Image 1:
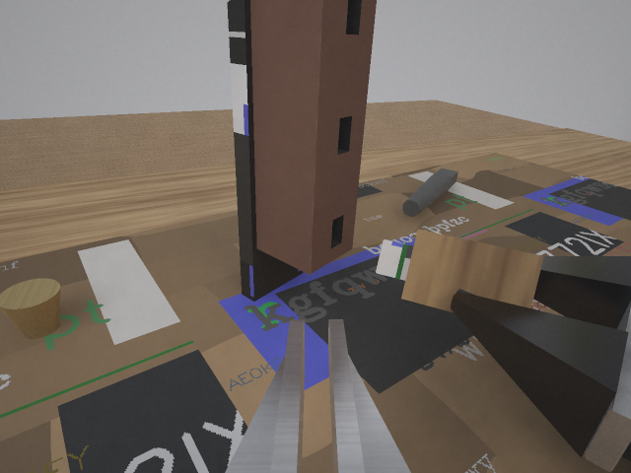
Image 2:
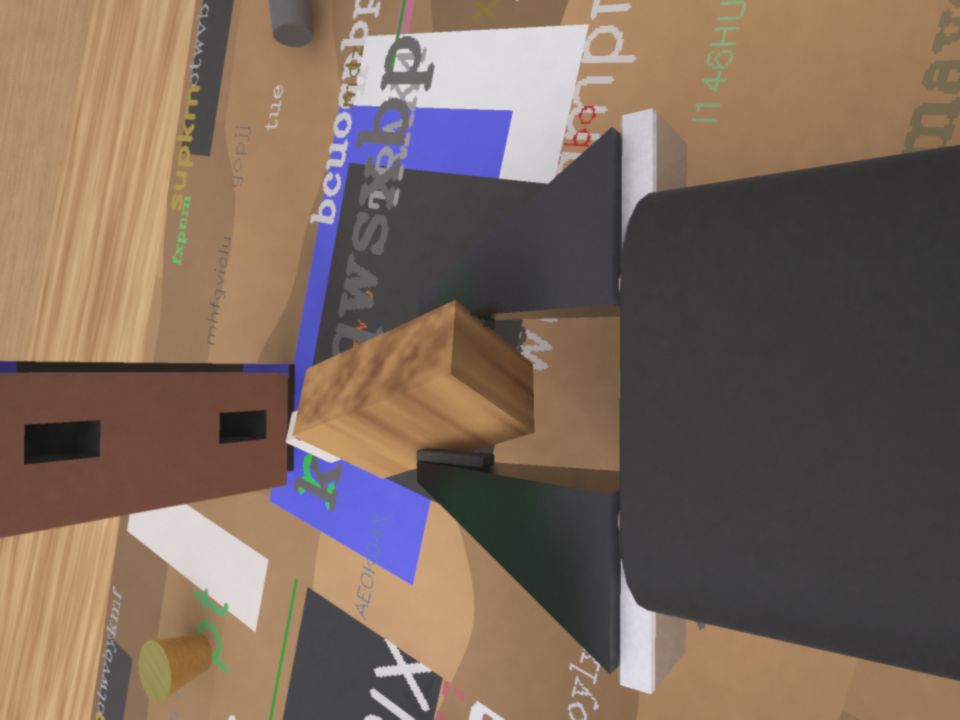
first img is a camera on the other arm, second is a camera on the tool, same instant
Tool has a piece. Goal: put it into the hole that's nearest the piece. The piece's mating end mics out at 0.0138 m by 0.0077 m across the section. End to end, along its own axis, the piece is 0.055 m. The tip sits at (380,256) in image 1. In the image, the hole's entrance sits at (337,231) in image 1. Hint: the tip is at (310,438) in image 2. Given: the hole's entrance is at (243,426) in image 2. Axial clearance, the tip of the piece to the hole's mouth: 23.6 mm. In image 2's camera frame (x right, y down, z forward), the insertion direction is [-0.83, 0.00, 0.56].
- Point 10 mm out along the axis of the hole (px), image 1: (356,239)
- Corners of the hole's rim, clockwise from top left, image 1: (332,220), (343,214), (341,242), (330,249)
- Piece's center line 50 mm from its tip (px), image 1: (513,288)
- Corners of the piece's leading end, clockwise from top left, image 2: (291,414), (333,435), (328,461), (285,442)
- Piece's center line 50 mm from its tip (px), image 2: (474,376)
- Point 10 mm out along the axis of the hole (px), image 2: (268,428)
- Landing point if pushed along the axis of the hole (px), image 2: (249,432)
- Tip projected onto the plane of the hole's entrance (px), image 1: (334,237)
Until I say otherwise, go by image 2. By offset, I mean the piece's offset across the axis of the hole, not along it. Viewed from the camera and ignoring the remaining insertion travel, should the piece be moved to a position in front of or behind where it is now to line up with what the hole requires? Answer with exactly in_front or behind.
in_front
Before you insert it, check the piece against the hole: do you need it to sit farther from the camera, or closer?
Closer
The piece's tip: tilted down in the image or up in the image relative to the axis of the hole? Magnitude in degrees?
Down, 18 degrees
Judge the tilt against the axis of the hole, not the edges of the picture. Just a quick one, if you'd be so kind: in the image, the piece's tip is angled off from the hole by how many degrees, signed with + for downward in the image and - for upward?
+18°
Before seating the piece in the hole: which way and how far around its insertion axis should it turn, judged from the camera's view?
counterclockwise 28°
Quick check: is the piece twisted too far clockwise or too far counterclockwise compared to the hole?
clockwise
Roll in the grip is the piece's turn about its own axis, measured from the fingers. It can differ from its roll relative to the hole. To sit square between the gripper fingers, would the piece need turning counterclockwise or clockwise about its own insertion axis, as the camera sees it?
Counterclockwise
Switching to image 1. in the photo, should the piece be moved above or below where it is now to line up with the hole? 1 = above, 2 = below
1
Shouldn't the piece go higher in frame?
Yes
